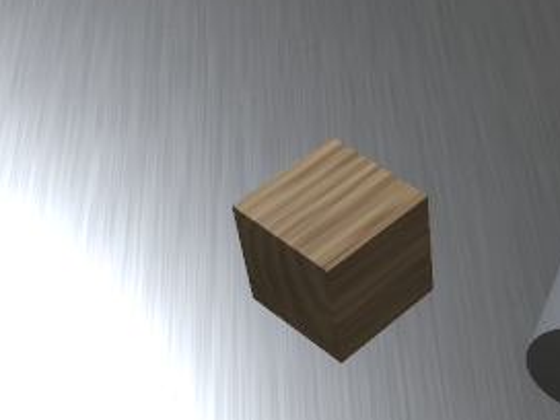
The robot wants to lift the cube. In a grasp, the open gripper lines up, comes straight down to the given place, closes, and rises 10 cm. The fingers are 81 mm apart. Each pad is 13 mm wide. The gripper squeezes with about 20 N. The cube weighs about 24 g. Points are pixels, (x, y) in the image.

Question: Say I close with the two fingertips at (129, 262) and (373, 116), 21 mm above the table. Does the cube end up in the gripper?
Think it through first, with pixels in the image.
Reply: Way in: clear.
Between the pads: nothing. They close 5 mm to the side of it.
Answer: No.
